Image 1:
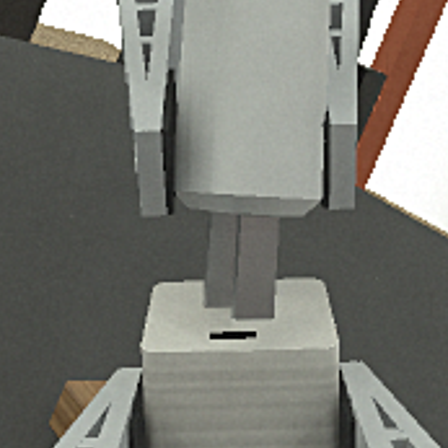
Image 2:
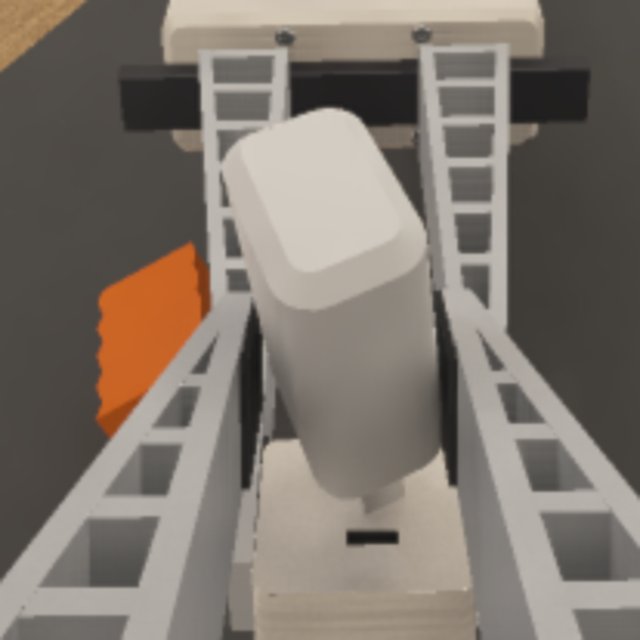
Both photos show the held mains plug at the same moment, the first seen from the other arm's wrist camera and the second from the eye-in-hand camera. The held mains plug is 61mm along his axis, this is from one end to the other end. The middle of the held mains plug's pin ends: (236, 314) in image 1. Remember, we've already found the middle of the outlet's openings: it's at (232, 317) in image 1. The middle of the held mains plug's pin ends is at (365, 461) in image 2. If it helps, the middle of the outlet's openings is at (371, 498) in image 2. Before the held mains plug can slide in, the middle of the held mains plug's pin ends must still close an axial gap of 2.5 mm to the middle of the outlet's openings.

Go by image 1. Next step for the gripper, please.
Tilt the held mains plug's back end 5 degrees to the left and 17 degrees toward the viewer, pivoting on its tip. Roll it 21 degrees clockwise, as seen from its back end. Move the held mains plug 0.6 mm to the left and 4.3 mm away from the viewer. Then slide it straight in.

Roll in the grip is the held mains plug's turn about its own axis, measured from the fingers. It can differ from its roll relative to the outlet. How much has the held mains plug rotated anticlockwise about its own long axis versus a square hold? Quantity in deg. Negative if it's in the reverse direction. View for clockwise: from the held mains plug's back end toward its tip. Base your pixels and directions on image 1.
+22
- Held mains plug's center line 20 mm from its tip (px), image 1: (244, 184)
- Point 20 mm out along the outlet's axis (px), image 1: (229, 197)
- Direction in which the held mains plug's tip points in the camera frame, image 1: [-0.06, 0.99, -0.16]
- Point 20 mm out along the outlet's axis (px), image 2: (369, 385)
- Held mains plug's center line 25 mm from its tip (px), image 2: (348, 364)
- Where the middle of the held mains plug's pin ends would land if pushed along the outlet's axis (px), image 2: (365, 474)
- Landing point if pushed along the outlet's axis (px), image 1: (236, 329)

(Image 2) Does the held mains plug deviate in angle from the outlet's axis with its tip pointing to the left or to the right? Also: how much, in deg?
5 degrees right

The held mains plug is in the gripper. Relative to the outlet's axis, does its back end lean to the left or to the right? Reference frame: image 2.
Left
